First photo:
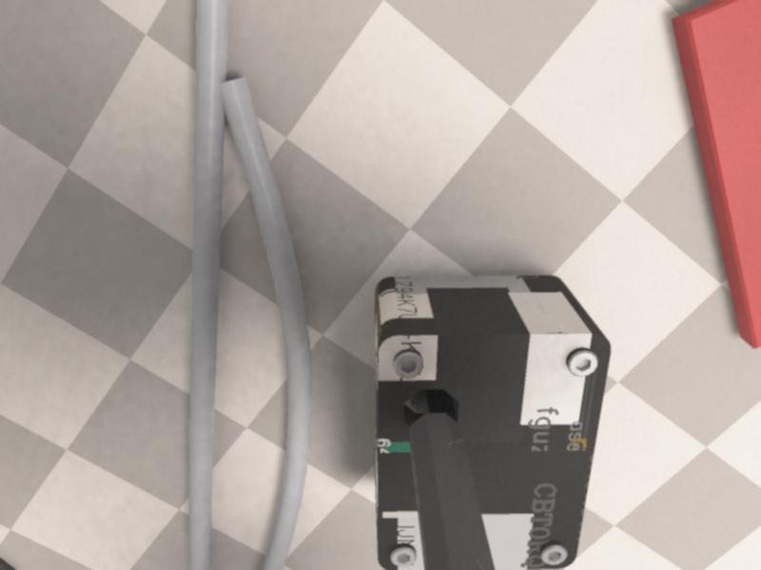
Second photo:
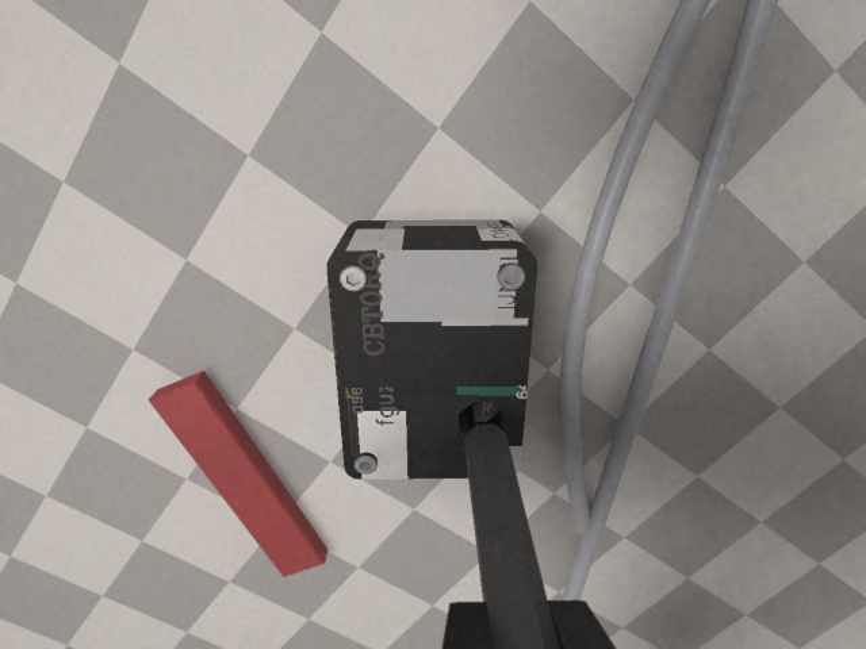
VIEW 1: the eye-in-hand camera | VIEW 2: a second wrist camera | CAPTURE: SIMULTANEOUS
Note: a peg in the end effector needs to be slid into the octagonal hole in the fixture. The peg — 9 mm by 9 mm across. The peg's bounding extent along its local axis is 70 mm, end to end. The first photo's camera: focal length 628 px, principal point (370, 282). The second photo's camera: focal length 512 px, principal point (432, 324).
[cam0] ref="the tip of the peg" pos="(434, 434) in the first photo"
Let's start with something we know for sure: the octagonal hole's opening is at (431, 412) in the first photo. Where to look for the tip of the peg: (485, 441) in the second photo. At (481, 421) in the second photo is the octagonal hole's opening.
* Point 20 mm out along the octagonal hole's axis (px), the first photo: (444, 483)
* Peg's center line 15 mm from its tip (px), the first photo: (444, 491)
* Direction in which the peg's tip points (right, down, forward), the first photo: [-0.02, -0.39, 0.92]
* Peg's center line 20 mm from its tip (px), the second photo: (497, 506)
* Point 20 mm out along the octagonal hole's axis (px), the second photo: (491, 479)
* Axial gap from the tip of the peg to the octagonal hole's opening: 7.3 mm
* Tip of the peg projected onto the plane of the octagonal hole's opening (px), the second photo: (481, 422)
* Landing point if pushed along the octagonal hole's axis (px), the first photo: (430, 411)
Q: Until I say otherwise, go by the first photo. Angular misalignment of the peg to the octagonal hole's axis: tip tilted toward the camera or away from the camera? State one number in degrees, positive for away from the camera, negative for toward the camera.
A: 0
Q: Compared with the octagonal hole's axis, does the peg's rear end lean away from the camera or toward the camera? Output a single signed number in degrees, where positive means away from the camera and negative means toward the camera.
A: 0
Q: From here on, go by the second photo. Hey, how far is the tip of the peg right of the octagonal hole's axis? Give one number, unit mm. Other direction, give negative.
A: +0.2
